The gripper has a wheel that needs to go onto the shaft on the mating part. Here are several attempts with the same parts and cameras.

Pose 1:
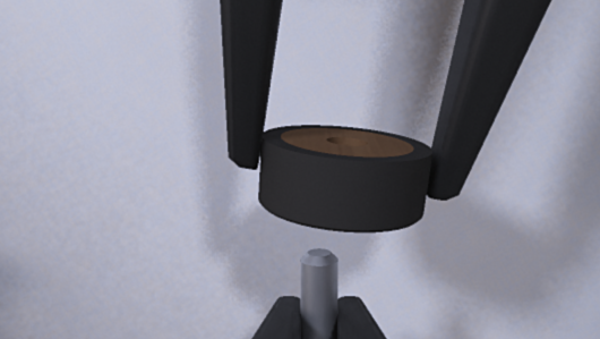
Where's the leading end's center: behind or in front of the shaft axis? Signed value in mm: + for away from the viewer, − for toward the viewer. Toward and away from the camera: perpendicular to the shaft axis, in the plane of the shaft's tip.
-1.0
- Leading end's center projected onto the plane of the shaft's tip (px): (340, 254)

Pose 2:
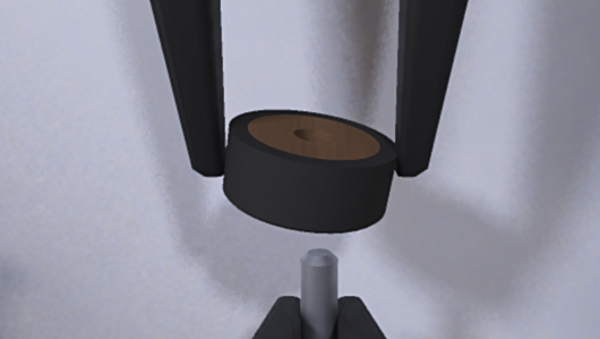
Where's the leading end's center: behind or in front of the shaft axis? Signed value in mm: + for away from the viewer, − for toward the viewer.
0.7
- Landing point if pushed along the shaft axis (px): (304, 251)
